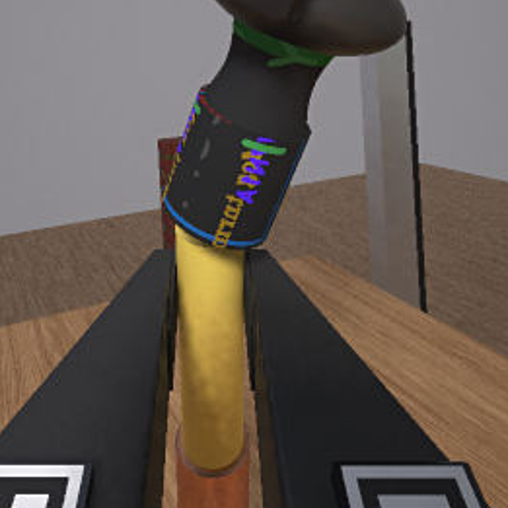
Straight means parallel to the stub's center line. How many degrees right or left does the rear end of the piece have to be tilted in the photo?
19° left.
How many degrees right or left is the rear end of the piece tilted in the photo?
19° right.
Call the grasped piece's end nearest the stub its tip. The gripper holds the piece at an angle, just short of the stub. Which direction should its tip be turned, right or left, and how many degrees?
Right, 19 degrees
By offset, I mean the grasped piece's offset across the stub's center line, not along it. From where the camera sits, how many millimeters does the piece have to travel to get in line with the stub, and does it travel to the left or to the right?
1 mm, to the left
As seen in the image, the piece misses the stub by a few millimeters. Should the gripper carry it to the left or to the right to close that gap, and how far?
To the left, 1 mm
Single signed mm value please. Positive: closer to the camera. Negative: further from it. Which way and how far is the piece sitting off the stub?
5
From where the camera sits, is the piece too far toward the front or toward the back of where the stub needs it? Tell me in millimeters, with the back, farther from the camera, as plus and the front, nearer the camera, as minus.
-5 mm
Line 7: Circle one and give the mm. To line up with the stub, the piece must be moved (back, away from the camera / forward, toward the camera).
Back, away from the camera, 5 mm
